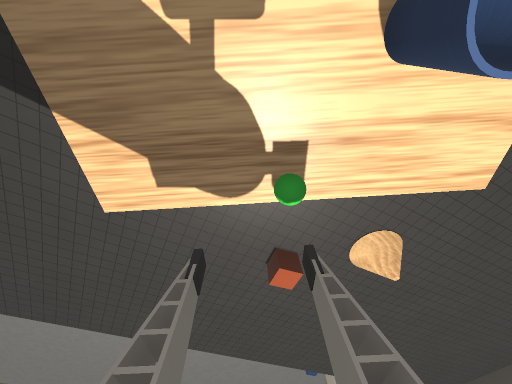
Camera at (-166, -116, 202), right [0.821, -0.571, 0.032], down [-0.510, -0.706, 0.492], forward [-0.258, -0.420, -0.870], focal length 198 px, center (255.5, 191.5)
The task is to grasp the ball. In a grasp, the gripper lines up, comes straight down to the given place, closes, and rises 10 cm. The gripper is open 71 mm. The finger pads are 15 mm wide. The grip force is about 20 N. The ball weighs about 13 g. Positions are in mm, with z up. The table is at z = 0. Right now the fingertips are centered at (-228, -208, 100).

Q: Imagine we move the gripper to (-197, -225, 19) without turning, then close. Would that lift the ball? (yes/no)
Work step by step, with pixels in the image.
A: Open fingertips: (251, 195) and (317, 193)
Their height above the table: 19 mm
Way in: clear.
The fingers overlap it by 15 mm from their tips.
Width at the pads: 33 mm
Once gripped, the pads press on it about 10° from head-on.
Weight: about 13 g
Center of mass: (289, 189), 5 mm horizontally from the middle of where it's gripped
The pads can hold that.
Answer: yes
